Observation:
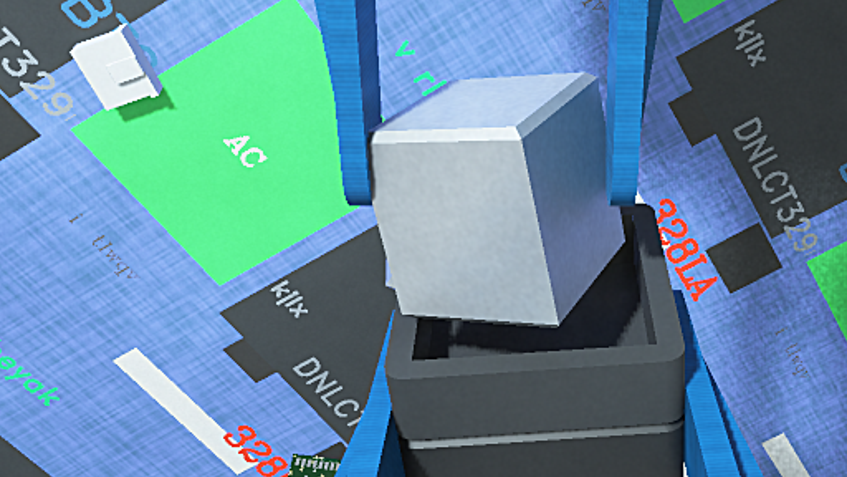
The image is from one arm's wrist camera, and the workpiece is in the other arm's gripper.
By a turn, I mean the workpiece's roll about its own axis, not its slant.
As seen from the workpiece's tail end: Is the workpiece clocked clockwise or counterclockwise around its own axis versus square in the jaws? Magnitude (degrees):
clockwise, 26°
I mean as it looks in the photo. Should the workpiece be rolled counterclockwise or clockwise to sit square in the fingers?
counterclockwise
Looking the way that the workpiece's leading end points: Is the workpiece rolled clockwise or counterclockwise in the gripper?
clockwise
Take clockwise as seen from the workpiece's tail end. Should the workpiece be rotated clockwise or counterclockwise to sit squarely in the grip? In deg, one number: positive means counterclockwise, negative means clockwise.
26
